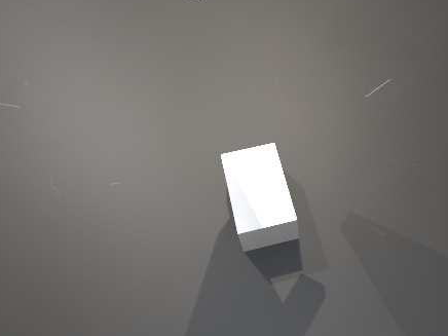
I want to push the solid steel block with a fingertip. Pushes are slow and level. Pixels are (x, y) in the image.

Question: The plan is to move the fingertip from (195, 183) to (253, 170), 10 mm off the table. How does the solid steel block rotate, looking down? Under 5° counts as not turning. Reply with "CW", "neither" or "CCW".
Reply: CW
